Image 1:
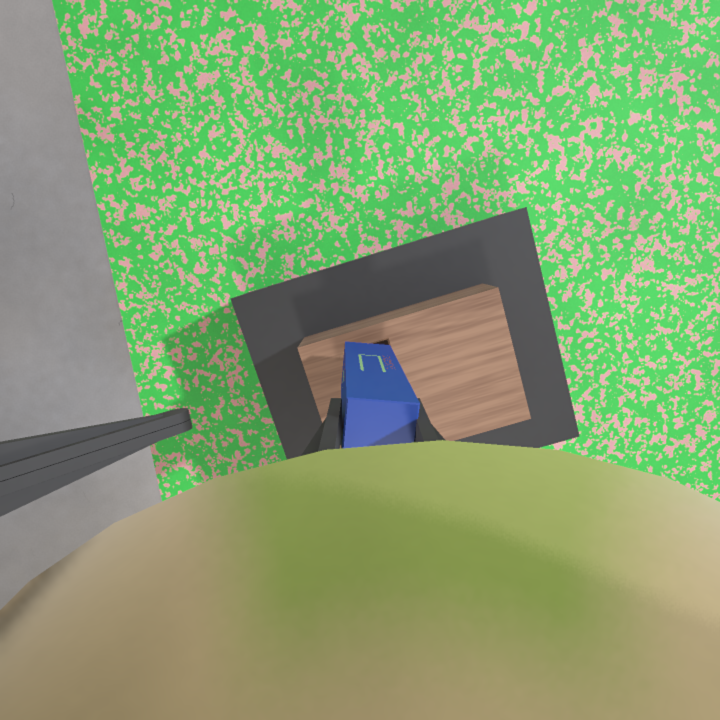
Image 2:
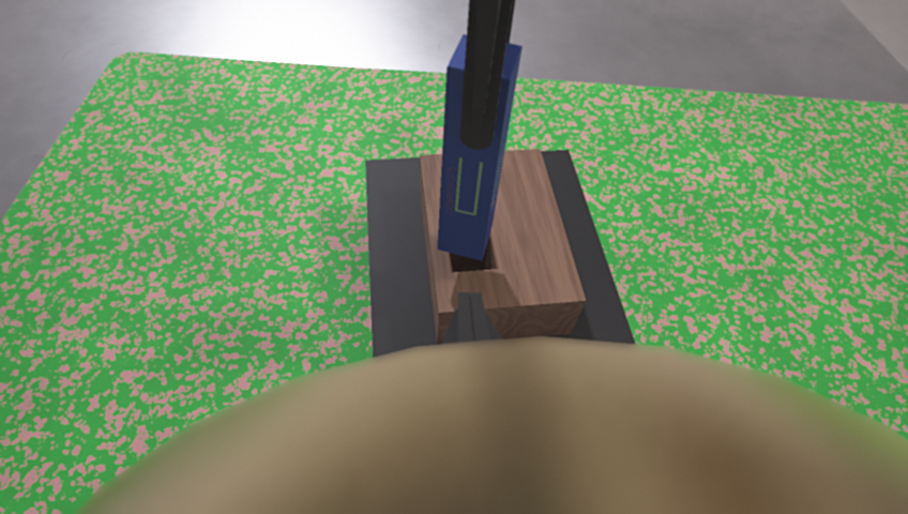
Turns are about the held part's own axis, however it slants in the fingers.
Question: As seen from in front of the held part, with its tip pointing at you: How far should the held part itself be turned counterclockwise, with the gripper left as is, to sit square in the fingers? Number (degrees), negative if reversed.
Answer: -5.3
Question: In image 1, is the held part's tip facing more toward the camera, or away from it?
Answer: away
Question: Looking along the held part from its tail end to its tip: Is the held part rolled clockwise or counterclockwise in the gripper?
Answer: clockwise
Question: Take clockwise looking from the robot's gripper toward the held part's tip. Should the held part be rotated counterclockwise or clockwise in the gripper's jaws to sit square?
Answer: counterclockwise
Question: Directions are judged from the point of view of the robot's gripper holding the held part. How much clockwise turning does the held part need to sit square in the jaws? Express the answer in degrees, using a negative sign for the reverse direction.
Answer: -5.3
